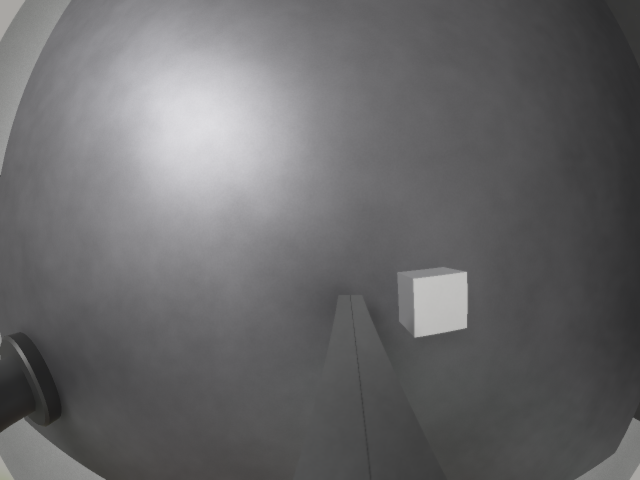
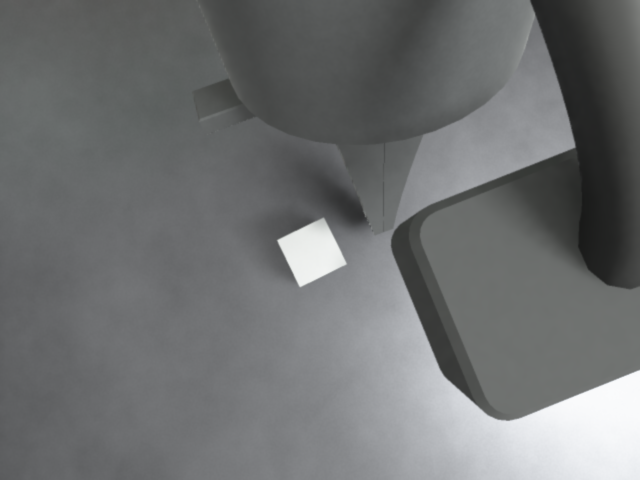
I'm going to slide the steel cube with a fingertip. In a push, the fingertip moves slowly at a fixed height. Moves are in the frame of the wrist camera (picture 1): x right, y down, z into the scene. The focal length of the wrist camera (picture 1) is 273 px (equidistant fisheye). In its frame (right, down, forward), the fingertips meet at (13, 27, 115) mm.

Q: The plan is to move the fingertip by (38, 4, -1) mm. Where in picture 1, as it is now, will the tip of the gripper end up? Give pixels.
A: (431, 309)

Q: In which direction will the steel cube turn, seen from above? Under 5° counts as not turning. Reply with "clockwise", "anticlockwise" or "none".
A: anticlockwise
